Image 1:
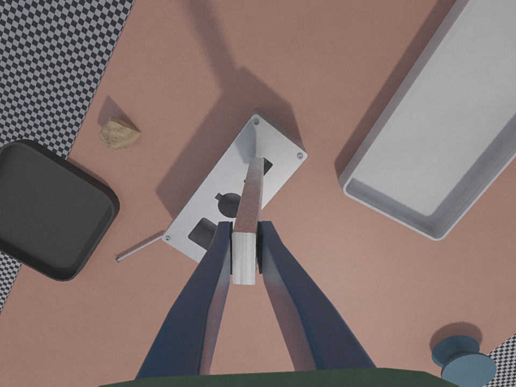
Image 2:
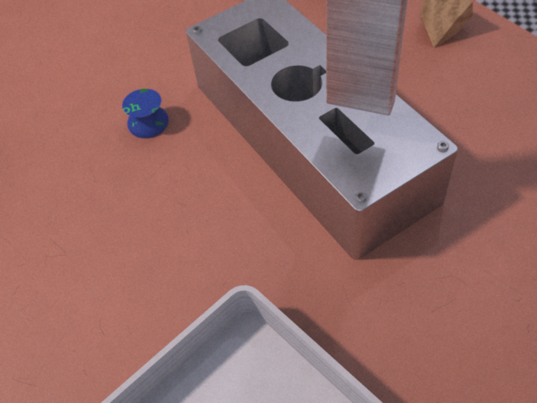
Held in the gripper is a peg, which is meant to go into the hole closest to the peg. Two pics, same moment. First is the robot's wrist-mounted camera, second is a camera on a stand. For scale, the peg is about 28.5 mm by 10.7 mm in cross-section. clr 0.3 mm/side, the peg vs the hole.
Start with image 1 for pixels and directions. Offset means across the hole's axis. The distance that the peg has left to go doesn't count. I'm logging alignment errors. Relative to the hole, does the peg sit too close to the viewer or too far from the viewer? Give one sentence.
It sits too close to the viewer.
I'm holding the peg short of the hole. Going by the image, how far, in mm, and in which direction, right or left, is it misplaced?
1 mm, left
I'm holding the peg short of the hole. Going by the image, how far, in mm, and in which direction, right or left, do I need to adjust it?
1 mm, right
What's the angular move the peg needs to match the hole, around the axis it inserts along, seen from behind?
36 degrees clockwise
